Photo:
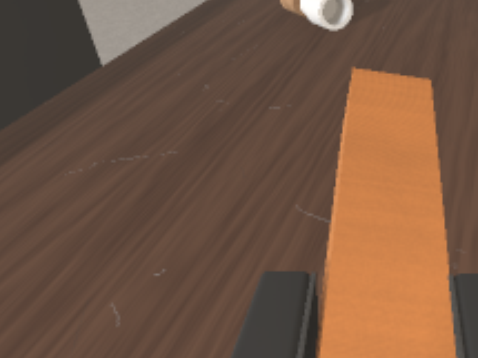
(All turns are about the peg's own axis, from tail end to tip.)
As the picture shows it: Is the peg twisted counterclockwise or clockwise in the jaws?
Clockwise

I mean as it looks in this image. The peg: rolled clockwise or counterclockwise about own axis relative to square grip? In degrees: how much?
9° clockwise
